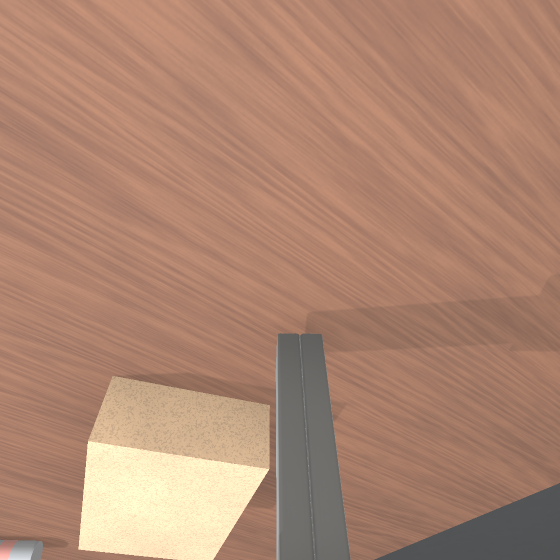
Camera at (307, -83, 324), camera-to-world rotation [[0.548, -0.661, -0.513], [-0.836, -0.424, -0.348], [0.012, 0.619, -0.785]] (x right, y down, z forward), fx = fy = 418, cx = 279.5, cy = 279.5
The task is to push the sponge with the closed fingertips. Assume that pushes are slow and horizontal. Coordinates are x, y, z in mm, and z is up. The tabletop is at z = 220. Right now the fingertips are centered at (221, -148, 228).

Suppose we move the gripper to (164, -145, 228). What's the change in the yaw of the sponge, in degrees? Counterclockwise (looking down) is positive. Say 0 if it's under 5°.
0
